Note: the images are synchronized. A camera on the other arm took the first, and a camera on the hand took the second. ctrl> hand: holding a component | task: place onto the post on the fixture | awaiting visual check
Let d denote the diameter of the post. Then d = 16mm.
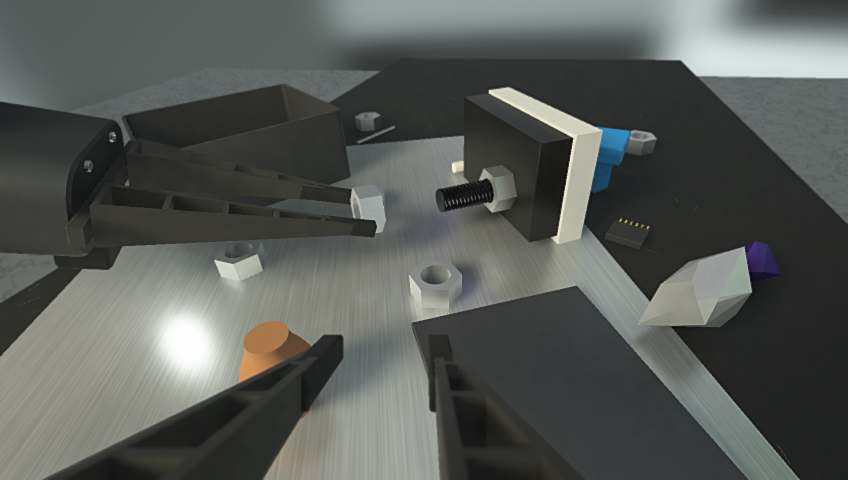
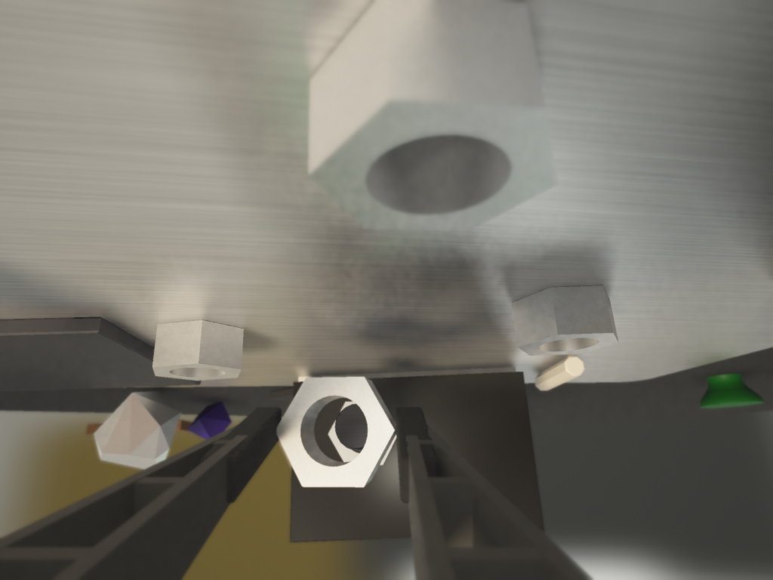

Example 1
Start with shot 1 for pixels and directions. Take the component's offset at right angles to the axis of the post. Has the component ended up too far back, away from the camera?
No

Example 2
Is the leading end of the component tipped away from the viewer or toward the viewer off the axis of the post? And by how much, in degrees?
7 degrees away
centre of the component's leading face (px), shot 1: (378, 208)
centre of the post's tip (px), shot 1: (439, 201)
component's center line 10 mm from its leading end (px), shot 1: (362, 211)
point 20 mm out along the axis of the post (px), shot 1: (409, 207)
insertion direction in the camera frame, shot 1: [0.95, -0.22, 0.24]
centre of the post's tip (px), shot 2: (356, 426)
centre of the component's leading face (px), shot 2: (344, 429)
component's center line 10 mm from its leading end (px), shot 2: (336, 430)
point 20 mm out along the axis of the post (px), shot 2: (351, 420)
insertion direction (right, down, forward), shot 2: [0.03, 0.34, 0.94]
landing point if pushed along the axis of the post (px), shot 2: (357, 437)
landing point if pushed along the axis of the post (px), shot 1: (439, 195)
